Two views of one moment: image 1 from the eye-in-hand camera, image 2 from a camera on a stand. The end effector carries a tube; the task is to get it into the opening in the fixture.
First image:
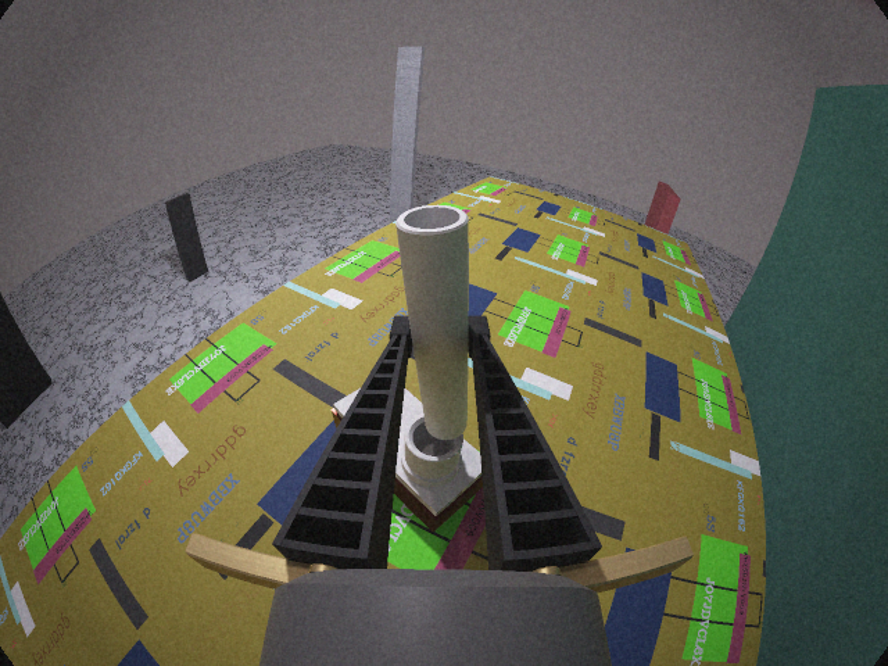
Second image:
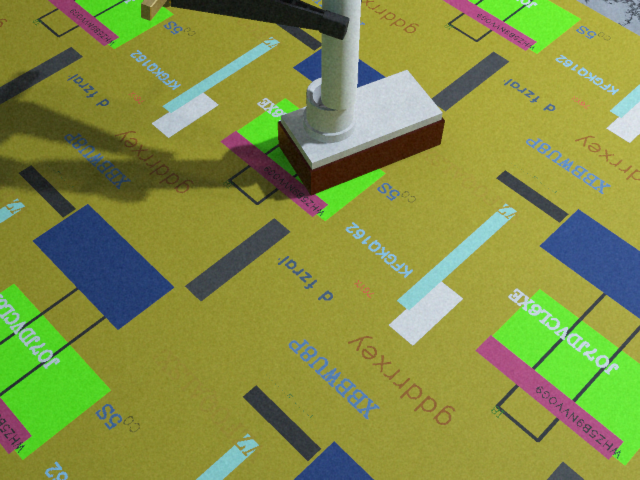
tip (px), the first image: (446, 422)
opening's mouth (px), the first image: (434, 435)
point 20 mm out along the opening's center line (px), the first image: (437, 412)
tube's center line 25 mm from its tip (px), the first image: (444, 393)
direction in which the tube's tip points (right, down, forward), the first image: [0.04, 0.73, 0.68]
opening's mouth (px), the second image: (330, 92)
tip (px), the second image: (338, 98)
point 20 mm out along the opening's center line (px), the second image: (331, 68)
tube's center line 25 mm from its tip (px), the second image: (339, 64)
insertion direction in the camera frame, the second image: [-0.01, 0.58, 0.82]
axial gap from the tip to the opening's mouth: 2.6 mm
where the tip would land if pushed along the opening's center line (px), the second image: (338, 102)
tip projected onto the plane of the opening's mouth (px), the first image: (445, 424)

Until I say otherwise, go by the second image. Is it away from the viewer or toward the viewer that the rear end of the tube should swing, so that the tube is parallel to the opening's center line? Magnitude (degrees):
8° toward

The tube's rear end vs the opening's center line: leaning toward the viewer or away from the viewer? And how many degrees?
8° away

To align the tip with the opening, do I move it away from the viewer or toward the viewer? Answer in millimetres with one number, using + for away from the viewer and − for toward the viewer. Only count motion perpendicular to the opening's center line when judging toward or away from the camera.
7.6

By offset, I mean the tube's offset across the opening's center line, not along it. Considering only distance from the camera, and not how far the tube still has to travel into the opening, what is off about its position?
It is too close to the camera
